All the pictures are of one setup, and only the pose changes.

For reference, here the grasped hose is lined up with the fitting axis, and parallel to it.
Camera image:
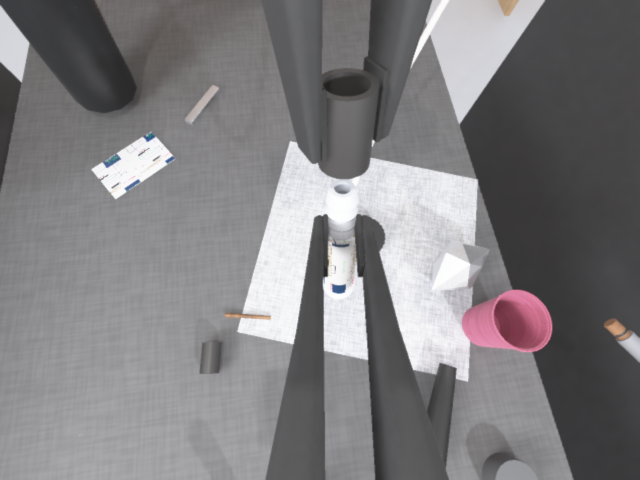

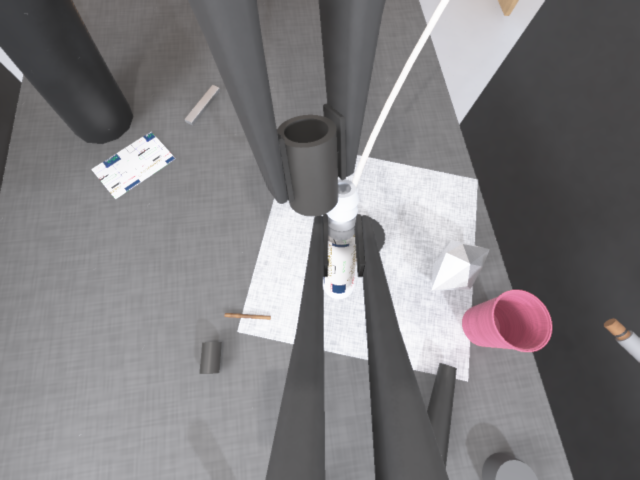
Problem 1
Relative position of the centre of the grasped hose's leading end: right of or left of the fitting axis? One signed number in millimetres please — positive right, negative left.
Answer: -11.5
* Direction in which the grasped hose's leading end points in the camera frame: [0.07, 0.65, 0.76]
